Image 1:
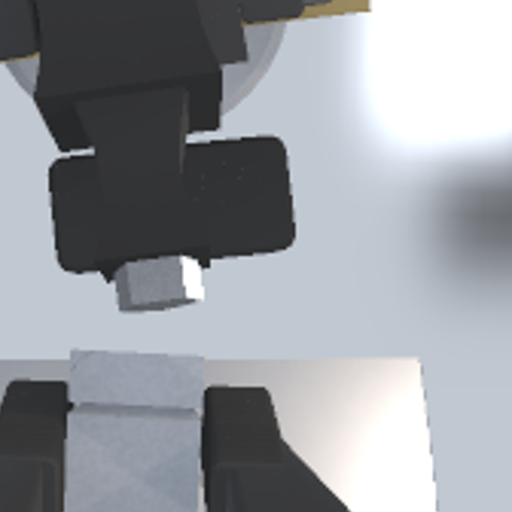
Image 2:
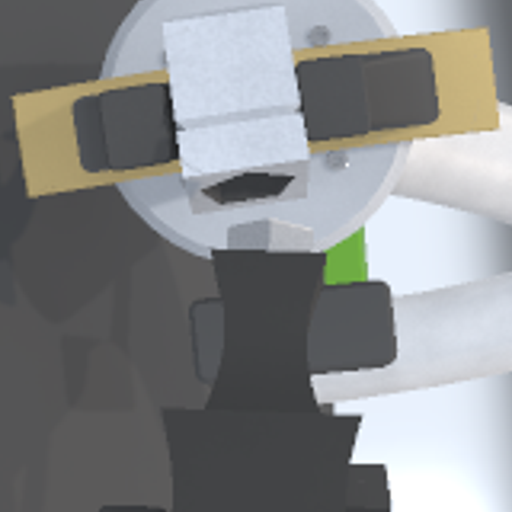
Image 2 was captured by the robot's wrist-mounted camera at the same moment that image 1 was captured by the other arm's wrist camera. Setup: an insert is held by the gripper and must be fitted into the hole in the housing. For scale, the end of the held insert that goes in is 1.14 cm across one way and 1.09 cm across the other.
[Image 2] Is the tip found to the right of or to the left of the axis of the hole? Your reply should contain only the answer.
Right

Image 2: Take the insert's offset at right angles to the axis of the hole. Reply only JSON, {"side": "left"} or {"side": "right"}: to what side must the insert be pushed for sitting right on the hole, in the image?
{"side": "left"}

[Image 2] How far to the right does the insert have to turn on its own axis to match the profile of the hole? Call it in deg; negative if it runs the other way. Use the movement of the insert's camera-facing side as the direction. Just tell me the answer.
0
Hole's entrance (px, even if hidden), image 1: (141, 355)
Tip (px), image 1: (161, 305)
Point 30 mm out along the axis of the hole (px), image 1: (154, 131)
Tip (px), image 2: (271, 231)
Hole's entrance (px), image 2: (248, 188)
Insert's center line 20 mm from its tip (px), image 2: (265, 378)
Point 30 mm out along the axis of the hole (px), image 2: (282, 404)
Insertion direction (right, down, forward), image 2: [-0.16, -0.98, 0.10]
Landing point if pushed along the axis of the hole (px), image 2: (263, 184)
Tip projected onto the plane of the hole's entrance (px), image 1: (158, 356)

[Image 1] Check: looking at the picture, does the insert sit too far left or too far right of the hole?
Too far right

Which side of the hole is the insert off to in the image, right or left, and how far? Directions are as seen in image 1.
Right, 2.2 mm
